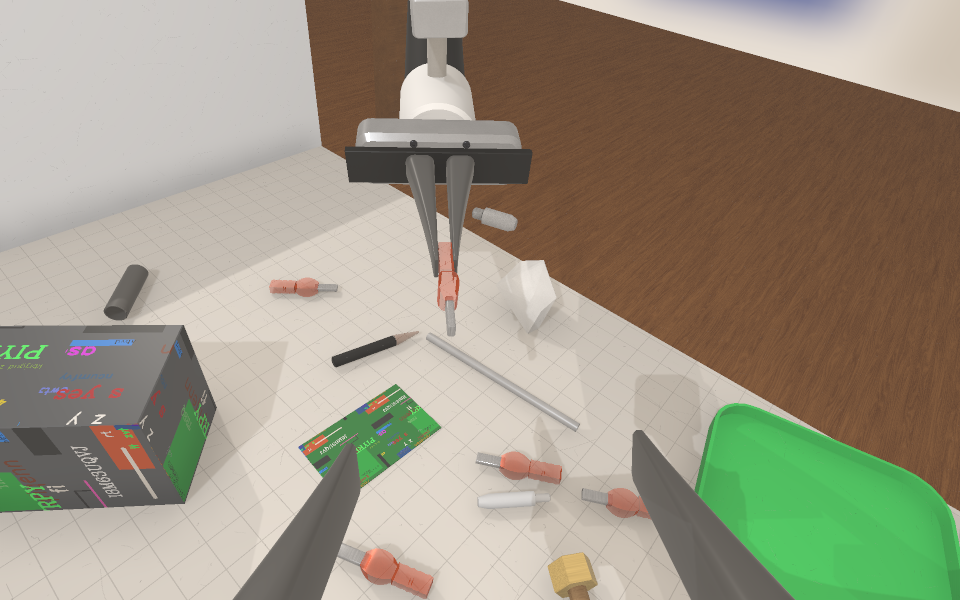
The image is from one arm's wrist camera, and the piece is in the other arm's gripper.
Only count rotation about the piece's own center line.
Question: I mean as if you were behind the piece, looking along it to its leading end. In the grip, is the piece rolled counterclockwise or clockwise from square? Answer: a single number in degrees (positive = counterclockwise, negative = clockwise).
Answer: +2.0
